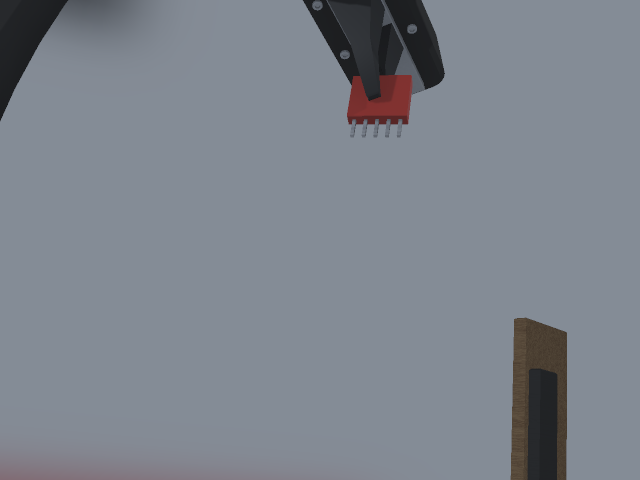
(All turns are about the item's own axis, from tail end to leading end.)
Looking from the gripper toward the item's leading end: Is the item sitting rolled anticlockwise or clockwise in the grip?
anticlockwise
